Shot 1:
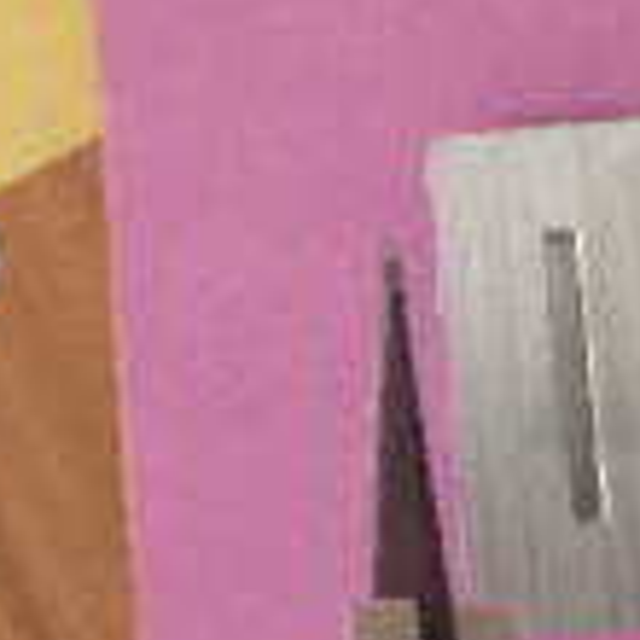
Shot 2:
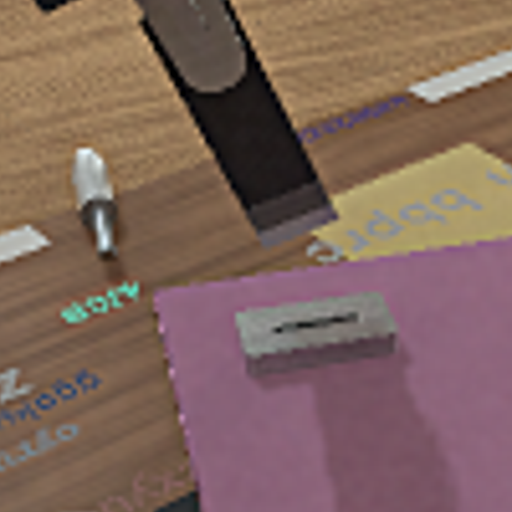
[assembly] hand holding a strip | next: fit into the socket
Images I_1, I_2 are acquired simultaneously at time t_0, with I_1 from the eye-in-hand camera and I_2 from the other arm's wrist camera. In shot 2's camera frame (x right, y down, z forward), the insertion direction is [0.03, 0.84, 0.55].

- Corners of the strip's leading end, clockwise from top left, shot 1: [379, 236], [396, 237], [381, 520], [364, 520]
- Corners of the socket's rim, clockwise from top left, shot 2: [272, 326], [356, 313], [358, 318], [274, 331]
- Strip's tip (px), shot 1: [380, 380]
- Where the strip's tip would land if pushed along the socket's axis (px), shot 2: [304, 290]
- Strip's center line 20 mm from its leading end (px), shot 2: [259, 153]
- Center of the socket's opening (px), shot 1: [574, 376]
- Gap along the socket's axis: 13 mm
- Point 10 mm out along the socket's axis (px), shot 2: [314, 278]
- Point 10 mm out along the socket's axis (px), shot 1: [589, 369]
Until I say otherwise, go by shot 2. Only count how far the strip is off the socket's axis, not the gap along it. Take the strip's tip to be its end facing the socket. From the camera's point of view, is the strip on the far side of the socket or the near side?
The far side
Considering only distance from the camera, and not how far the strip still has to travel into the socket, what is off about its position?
It is too far from the camera
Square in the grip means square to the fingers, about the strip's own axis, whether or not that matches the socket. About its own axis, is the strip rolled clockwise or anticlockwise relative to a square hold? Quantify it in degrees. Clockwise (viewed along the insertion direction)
2 degrees clockwise
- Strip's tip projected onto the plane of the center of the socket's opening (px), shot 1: [381, 388]
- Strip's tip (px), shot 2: [301, 233]
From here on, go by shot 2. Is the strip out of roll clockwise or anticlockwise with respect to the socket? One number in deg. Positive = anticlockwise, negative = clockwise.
-7
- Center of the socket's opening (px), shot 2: [315, 322]
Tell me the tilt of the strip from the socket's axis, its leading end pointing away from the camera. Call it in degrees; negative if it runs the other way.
5
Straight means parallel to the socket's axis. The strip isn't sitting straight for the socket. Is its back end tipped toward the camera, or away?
Toward
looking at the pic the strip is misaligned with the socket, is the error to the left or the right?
to the left
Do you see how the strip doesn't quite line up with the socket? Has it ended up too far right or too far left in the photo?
It's ended up too far left.
